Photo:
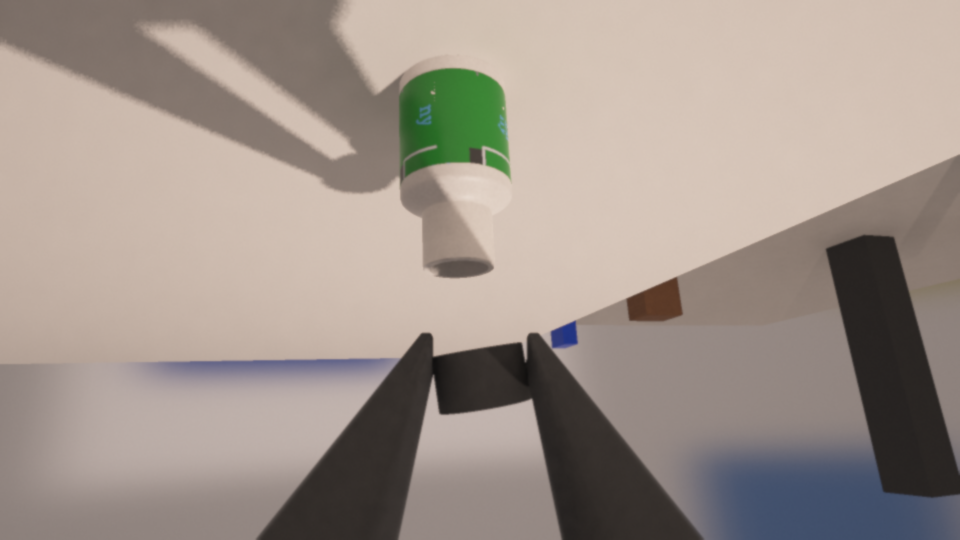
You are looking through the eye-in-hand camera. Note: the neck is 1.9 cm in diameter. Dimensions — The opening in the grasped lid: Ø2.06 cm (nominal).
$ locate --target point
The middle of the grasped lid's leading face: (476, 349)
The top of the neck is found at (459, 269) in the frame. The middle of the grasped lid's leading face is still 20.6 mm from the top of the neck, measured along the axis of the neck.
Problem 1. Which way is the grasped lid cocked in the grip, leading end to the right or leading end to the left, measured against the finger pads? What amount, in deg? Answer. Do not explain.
Left, 9°
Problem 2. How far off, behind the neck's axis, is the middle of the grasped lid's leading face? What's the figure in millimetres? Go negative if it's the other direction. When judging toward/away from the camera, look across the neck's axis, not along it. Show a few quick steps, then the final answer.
Leading end at (476, 349), neck at (459, 269)
Gap along the axis ≈ 20.6 mm
Pushed straight on, it lands at (472, 273)
Its miss has a component of 4.8 px away from the viewer
Scale that way ≈ 1.02 px/mm
Offset = 4.8 / 1.02 = 4.7 mm
Final answer: +4.7
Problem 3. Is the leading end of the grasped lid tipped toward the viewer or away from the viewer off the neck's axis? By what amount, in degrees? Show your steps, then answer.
If it were straight, the grasped lid would be seen about 83° from end-on
It's seen about 89° from end-on
Its back end leans 89 - 83 = 6° away from the viewer, so its leading end points toward the viewer
Final answer: Toward, 6°
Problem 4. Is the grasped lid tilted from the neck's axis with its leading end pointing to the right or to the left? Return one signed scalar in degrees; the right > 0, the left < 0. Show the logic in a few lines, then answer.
Leading end at (476, 349)
10 mm back along its center line: (482, 388)
If it were straight, that would be at (478, 388)
The difference has a component of 4.5 px to the right
At about 3.9 px/mm, that's 4.5 / 3.9 = 1.2 mm
Its back end leans asin(1.2 / 10) = 7° that way, so its leading end points to the left
Final answer: -7
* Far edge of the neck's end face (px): (460, 278)
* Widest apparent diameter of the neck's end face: 72 px
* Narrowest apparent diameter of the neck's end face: 20 px
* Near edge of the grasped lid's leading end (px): (477, 348)
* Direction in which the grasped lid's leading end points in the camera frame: [-0.16, -0.97, 0.17]
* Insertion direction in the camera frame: [-0.05, -0.96, 0.27]
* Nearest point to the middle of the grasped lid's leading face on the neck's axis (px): (462, 347)
